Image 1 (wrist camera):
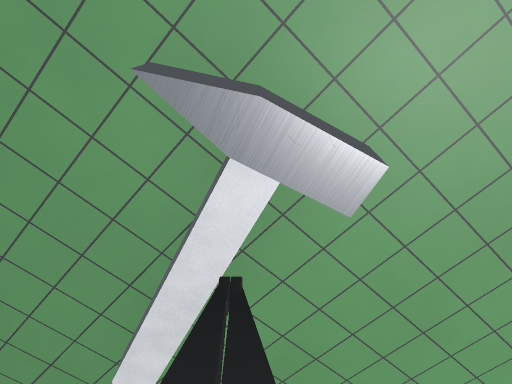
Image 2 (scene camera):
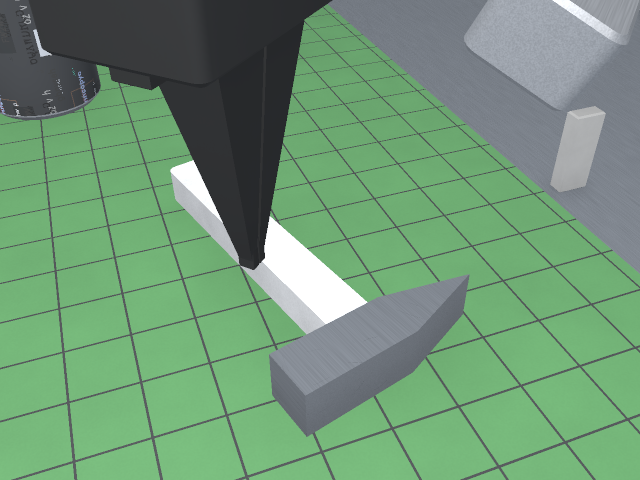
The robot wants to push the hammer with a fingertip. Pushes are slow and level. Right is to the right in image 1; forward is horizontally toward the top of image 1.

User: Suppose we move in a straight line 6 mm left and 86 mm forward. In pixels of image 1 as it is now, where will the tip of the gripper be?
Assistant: (203, 76)

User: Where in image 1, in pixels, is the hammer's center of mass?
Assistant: (268, 156)

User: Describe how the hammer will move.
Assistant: It slides, and turns clockwise by about 20° (seen from above).

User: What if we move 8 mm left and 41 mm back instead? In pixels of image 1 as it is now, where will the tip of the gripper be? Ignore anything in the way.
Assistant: (217, 347)

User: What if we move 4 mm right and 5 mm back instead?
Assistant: (240, 291)

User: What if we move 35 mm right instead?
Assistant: (311, 282)
